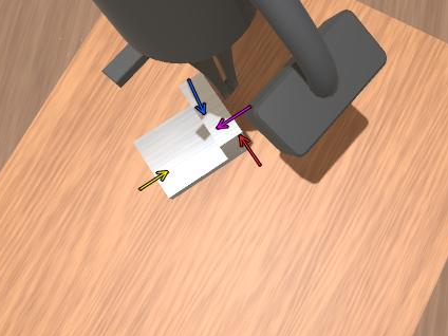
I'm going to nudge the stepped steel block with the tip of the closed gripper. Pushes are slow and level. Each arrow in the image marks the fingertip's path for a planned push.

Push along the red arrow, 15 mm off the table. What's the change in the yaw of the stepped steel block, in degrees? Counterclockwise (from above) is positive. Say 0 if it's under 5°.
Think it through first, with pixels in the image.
The push goes from (260, 165) to (240, 136).
In the image, it goes mostly up.
The center of mass is at (202, 132).
The push's line passes right of the center of mass.
Pushing up, right of the center of mass, turns it counterclockwise.
Answer: 12
